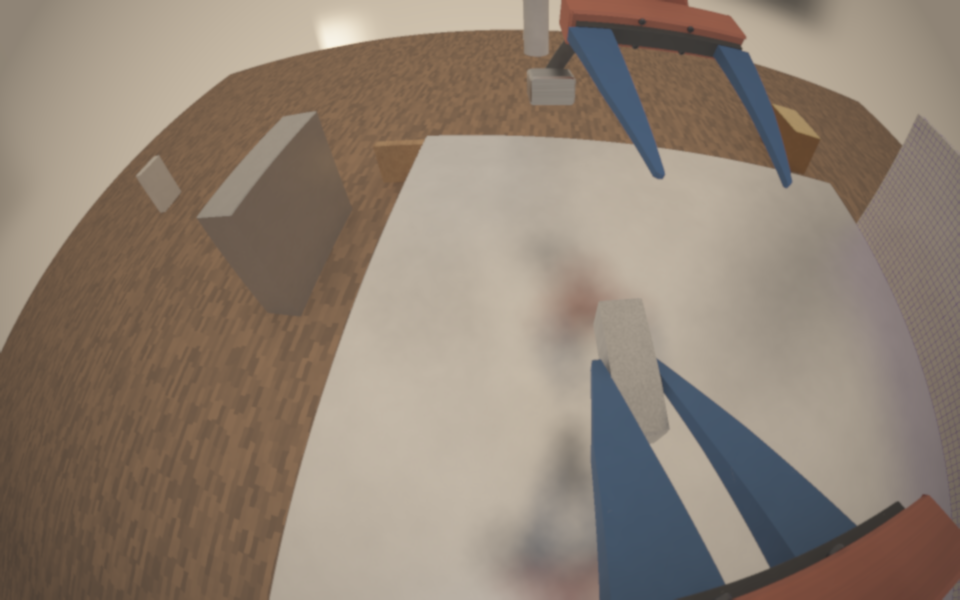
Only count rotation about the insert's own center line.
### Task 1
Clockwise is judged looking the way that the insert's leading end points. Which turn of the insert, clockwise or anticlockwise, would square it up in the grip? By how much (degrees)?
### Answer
clockwise, 8 degrees
